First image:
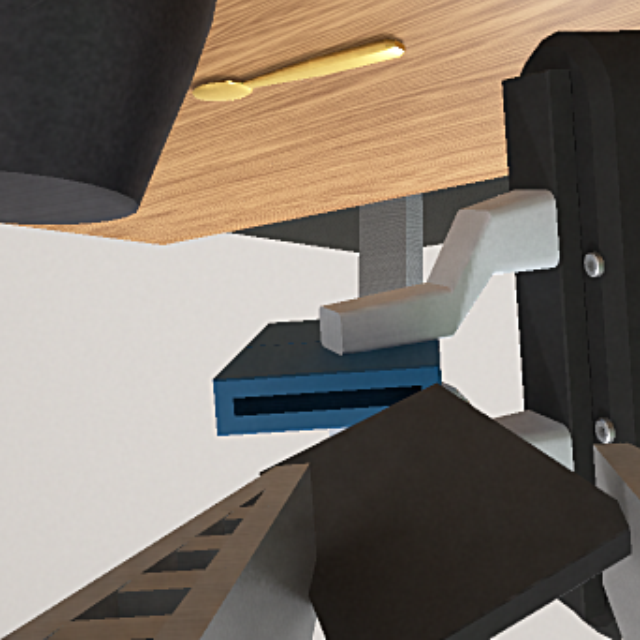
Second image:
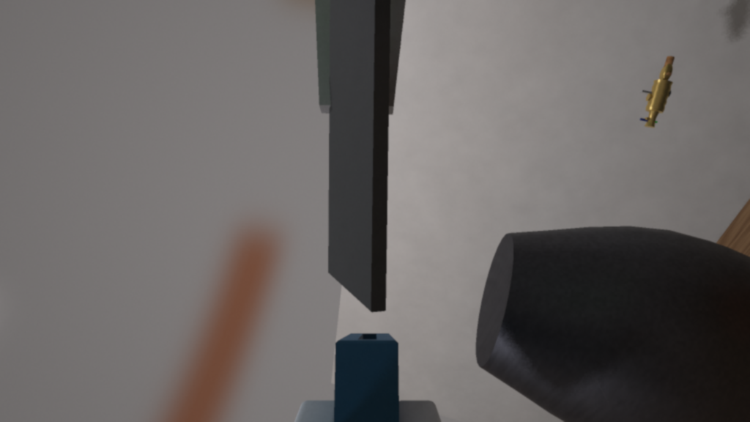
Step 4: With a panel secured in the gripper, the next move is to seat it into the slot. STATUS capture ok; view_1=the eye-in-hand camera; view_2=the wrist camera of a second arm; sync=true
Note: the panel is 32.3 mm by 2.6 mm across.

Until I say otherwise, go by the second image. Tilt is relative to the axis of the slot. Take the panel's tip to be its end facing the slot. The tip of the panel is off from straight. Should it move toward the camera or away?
toward
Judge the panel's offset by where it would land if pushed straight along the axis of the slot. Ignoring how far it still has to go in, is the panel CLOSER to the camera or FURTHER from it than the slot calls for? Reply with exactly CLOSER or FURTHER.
CLOSER
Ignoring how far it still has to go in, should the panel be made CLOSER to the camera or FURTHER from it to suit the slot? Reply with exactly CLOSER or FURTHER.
FURTHER
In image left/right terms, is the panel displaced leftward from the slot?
Yes
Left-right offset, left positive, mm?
3.4 mm
